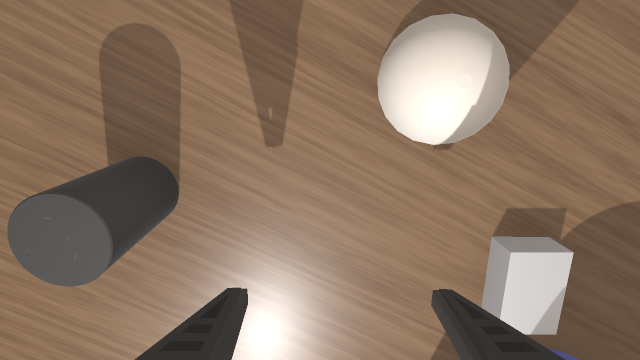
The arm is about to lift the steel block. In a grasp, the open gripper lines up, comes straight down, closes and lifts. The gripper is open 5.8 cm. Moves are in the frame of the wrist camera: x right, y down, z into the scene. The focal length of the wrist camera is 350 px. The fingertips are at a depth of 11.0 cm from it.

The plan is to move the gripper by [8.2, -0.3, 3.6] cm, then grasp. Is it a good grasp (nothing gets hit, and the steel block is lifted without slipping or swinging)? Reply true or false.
true
